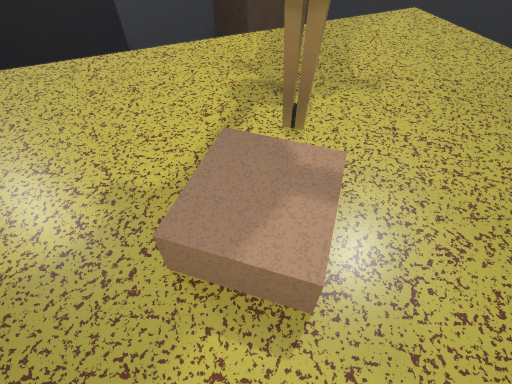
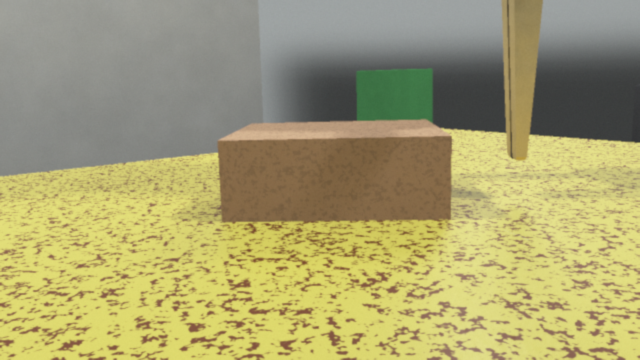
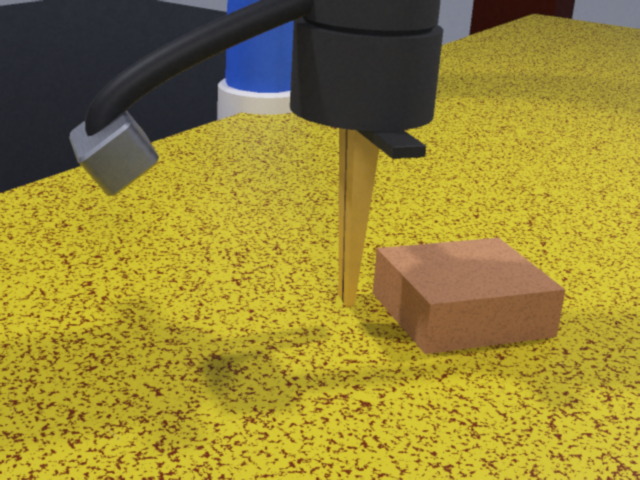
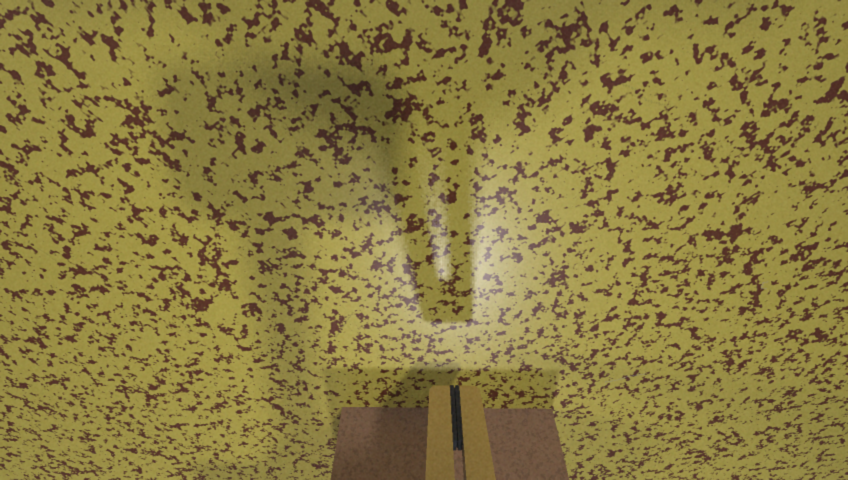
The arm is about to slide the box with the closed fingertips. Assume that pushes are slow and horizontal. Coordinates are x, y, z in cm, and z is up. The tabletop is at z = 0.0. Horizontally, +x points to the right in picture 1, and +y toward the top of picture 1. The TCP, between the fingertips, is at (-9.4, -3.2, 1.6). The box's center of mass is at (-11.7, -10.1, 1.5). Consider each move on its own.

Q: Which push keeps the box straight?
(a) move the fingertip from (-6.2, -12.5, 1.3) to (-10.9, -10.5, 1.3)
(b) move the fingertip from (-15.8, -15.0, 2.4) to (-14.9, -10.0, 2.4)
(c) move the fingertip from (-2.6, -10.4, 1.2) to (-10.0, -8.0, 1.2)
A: (a)

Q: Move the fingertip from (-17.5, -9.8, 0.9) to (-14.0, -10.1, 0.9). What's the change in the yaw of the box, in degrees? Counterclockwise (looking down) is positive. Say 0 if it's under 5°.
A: 0

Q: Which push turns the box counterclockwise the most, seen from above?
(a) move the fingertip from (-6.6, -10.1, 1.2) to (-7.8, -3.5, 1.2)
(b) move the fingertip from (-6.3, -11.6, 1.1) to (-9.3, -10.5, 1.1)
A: (a)

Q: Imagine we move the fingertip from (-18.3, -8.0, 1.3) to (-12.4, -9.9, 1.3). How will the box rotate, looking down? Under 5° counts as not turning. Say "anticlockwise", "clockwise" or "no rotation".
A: no rotation

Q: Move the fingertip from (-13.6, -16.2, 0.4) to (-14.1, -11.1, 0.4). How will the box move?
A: It slides, and turns clockwise by about 15° (seen from above).

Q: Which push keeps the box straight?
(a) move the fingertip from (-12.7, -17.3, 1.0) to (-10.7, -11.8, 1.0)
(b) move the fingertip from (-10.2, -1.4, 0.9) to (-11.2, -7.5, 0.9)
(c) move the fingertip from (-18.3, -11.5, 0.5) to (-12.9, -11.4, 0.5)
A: (b)

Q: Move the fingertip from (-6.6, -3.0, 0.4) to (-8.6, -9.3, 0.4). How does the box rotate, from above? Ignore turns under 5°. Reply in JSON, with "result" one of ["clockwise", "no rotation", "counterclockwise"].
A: {"result": "clockwise"}

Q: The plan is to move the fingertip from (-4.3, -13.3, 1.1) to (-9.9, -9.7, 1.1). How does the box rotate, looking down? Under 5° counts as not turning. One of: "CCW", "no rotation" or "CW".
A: CCW

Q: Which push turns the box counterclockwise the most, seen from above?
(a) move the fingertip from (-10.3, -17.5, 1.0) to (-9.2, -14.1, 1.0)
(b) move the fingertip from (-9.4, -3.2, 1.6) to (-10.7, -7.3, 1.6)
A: (a)

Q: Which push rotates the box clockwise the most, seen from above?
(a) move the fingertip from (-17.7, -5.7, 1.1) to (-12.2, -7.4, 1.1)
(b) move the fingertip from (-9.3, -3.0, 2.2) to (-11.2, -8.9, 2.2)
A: (a)

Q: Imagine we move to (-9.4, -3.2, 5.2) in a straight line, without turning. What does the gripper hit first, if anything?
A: Nothing

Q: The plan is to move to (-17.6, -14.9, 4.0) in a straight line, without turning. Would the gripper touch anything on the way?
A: Yes.
